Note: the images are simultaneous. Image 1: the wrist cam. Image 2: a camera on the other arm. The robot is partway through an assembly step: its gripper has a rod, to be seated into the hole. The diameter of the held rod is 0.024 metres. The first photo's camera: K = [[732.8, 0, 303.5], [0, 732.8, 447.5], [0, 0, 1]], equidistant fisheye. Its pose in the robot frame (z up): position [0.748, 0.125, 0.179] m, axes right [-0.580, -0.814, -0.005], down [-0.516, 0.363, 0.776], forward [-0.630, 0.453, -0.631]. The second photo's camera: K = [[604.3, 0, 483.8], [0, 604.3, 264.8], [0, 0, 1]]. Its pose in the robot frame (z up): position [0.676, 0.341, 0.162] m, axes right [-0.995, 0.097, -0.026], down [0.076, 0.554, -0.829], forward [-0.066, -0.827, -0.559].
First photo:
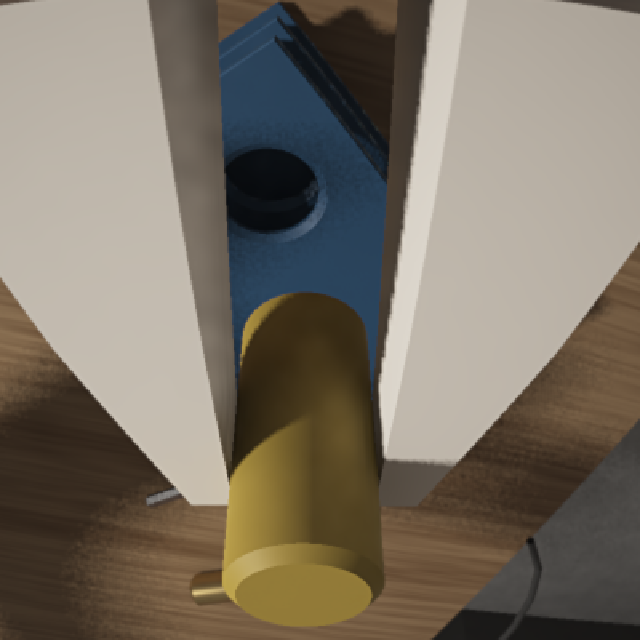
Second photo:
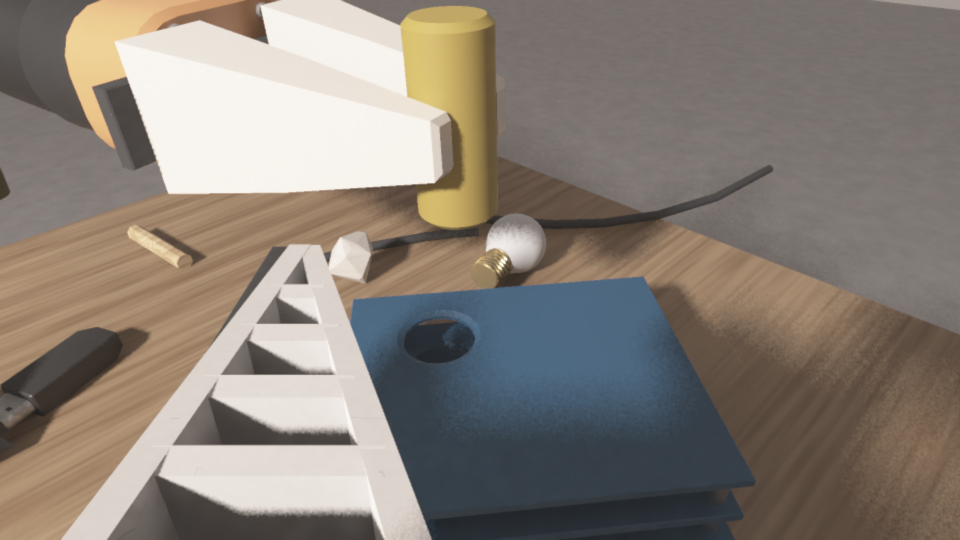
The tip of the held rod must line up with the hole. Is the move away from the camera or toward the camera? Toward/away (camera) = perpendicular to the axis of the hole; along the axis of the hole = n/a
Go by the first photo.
Toward
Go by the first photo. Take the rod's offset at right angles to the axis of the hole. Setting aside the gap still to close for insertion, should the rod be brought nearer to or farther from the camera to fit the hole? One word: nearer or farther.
nearer
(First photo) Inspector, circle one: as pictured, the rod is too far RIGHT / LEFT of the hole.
Right
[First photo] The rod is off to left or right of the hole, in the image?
Right
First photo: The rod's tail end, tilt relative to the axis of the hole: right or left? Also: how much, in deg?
0°
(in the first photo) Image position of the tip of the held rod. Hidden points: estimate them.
(305, 333)
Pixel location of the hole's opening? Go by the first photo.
(267, 195)
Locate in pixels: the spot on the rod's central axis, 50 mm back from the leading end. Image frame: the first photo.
(303, 557)
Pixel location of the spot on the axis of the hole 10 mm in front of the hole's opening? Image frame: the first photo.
(266, 218)
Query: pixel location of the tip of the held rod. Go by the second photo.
(458, 213)
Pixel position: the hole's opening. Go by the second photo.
(439, 335)
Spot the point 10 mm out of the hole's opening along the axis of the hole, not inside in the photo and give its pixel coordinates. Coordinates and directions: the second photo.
(436, 312)
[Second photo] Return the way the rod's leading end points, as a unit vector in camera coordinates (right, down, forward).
[0.03, 0.83, 0.56]
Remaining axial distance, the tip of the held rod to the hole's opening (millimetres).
44 mm
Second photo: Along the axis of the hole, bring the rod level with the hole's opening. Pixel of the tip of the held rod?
(465, 324)
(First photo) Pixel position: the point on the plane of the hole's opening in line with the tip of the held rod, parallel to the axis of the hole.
(305, 212)
